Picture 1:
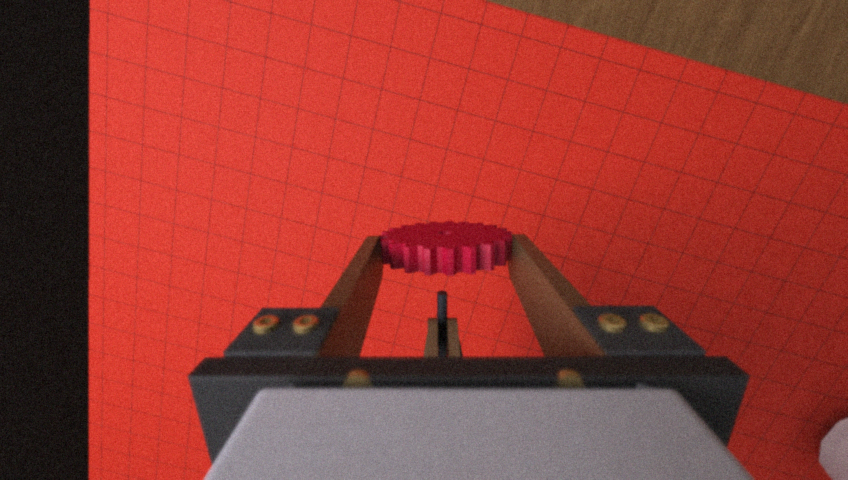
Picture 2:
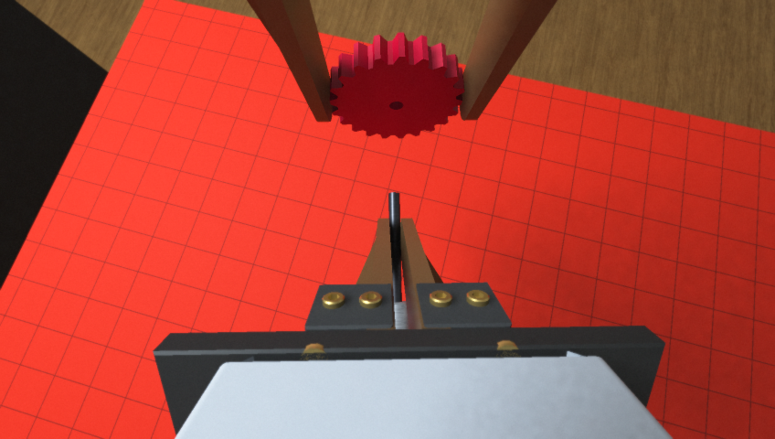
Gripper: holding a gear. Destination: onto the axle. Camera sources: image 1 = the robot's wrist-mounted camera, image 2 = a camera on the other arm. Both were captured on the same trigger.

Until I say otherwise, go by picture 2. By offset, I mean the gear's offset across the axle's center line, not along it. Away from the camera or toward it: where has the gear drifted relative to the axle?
Toward it
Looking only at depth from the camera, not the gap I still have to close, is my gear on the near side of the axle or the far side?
It's on the near side.
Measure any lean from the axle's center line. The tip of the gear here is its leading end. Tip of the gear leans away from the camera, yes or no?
No
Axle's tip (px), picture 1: [442, 292]
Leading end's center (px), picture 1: [445, 255]
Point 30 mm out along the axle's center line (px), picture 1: [442, 233]
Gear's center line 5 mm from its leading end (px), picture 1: [445, 242]
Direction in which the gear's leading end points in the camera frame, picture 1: [0.03, 0.97, 0.23]
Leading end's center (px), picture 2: [396, 105]
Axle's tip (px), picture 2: [394, 193]
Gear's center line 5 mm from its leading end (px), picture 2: [396, 94]
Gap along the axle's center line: 28.8 mm
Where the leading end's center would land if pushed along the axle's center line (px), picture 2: [397, 177]
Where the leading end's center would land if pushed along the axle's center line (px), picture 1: [445, 318]
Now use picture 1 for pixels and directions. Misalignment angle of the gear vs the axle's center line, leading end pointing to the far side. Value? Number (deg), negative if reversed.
-6
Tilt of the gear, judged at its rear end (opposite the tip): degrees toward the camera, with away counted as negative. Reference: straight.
-6°
